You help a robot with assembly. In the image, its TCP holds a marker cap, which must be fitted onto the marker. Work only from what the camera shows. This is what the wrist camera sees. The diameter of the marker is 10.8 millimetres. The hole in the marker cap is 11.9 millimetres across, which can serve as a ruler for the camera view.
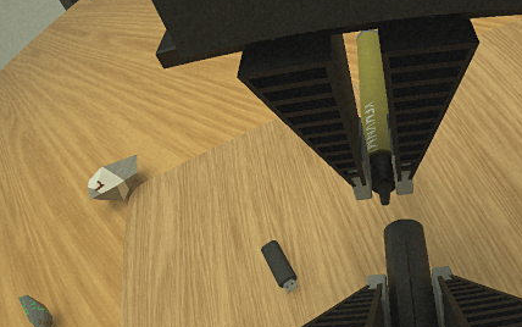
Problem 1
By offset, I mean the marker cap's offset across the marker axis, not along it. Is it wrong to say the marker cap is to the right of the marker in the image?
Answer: No

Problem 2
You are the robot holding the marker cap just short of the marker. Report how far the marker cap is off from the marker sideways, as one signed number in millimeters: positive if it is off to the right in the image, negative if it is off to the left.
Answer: +5.6 mm

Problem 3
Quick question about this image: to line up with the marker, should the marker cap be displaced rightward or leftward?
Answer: It should be displaced leftward.

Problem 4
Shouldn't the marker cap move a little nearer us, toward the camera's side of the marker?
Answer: Yes

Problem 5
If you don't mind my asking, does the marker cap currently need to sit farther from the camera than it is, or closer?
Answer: closer

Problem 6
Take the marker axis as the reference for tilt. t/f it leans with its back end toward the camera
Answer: true

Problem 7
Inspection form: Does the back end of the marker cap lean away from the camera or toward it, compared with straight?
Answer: The back end leans 4° toward the camera.
